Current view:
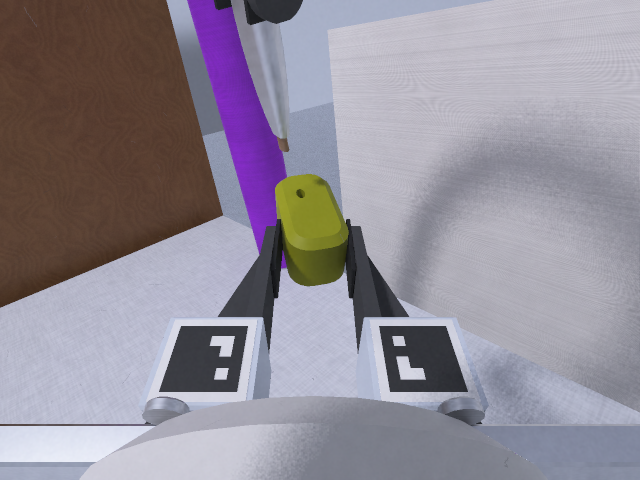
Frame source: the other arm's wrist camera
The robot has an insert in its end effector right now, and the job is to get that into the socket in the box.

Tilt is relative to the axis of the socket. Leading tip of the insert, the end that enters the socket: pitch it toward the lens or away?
Toward the lens

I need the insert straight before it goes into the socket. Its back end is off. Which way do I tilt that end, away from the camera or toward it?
Away from the camera.

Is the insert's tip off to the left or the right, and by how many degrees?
The right, 8°

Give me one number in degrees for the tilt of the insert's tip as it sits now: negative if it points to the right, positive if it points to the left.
-8°

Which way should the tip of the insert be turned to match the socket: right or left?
Left

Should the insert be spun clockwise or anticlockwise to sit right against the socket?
clockwise

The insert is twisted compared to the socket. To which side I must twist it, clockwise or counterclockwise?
Clockwise

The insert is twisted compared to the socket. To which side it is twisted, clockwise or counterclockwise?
Counterclockwise

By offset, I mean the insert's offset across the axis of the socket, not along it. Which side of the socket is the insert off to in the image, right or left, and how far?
Left, 4.0 mm

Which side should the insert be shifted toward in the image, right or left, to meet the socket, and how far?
Right, 4.0 mm

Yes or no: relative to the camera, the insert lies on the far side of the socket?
Yes

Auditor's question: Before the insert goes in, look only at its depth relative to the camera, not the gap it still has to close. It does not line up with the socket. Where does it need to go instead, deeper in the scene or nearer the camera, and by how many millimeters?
Nearer the camera, 2.5 mm
